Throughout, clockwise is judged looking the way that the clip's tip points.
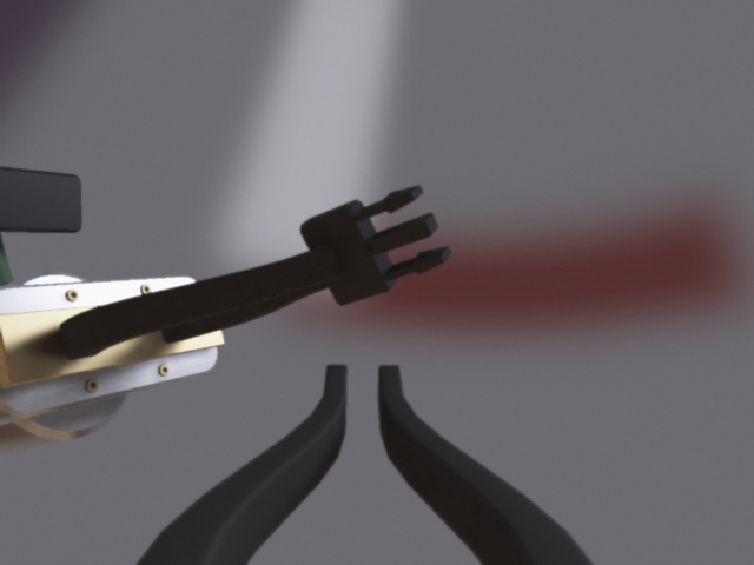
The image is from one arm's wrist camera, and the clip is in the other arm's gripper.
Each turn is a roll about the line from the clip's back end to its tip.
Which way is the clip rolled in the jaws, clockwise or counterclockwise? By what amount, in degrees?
22 degrees clockwise
